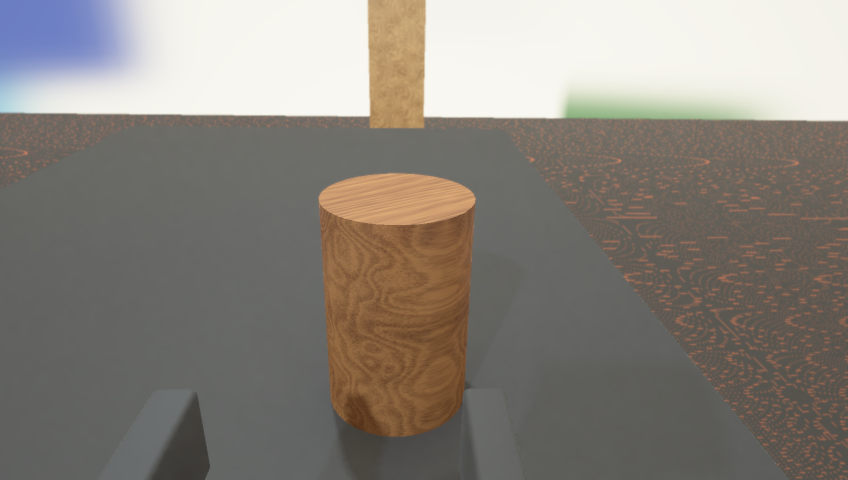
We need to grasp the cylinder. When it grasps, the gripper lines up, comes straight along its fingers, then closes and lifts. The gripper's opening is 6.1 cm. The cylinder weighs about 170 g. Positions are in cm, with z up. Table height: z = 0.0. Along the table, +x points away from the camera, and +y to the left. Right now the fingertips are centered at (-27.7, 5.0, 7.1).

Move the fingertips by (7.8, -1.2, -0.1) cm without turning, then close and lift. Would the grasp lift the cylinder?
No

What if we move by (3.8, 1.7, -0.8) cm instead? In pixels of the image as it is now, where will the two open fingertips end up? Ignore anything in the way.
(196, 361) and (396, 361)

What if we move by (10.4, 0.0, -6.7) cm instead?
(307, 382) and (440, 381)

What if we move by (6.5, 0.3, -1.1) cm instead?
(266, 323) and (438, 323)

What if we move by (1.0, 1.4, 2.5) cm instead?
(145, 315) and (403, 315)

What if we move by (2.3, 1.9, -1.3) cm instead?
(173, 405) and (388, 404)

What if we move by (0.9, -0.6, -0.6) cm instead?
(242, 422) and (478, 421)
